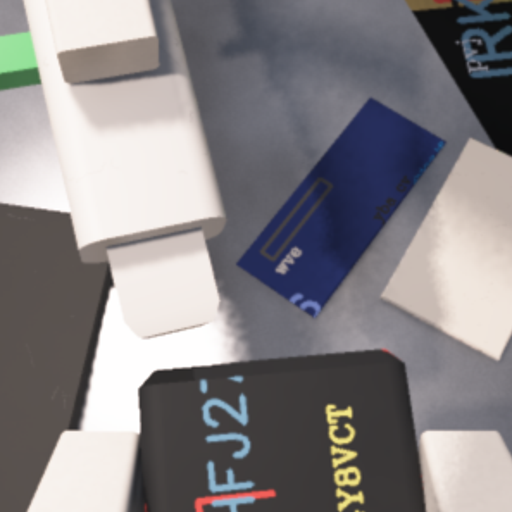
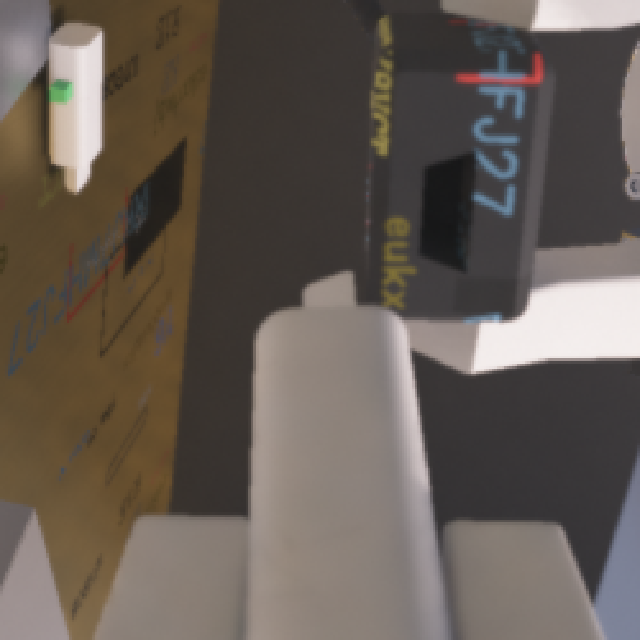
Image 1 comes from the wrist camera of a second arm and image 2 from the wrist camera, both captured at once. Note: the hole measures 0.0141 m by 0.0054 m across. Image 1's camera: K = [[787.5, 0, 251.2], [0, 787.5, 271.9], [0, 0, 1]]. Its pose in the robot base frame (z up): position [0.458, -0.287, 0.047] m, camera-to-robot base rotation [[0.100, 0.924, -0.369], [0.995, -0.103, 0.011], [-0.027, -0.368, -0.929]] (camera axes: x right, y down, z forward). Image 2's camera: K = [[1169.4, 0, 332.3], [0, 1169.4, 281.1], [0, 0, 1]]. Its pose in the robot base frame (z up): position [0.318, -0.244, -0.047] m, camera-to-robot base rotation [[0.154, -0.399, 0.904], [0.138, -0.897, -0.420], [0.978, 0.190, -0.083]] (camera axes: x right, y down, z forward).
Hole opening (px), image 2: (447, 212)
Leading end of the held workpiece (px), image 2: (328, 315)
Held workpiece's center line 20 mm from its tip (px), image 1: (142, 195)
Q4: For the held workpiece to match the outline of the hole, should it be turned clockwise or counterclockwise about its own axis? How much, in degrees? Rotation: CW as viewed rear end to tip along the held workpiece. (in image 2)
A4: 3° clockwise
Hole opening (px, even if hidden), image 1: (251, 369)
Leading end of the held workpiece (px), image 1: (175, 331)
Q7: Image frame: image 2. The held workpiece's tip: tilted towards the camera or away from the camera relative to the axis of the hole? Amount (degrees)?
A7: 9° towards
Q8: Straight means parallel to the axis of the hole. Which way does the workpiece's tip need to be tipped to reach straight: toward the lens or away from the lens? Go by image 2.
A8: Away from the lens, by 9°.
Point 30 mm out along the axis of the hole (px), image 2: (471, 347)
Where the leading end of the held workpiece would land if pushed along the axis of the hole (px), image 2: (330, 283)
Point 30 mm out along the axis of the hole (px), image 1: (228, 142)
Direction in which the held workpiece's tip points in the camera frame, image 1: [0.25, 0.96, -0.16]
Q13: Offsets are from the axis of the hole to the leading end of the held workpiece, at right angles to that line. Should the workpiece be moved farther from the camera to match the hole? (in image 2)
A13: No
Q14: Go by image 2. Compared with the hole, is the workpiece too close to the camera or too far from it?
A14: Too far
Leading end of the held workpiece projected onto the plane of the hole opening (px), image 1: (179, 386)
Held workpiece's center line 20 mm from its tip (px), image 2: (335, 446)
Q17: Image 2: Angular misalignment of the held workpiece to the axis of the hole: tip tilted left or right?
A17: Left
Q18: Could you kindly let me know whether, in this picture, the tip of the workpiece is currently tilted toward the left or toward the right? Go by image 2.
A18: The tip is tilted toward the left.
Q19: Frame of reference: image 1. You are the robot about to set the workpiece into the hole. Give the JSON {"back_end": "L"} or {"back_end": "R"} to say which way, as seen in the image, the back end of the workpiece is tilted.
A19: {"back_end": "L"}
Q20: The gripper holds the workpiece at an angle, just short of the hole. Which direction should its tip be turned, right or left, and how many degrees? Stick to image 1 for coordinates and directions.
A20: Left, 9 degrees
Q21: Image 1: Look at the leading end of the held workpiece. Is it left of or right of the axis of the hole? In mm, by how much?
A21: 9.4 mm left
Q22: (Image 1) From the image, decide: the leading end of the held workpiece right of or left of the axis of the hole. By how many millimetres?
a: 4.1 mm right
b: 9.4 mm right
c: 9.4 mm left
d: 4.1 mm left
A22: c
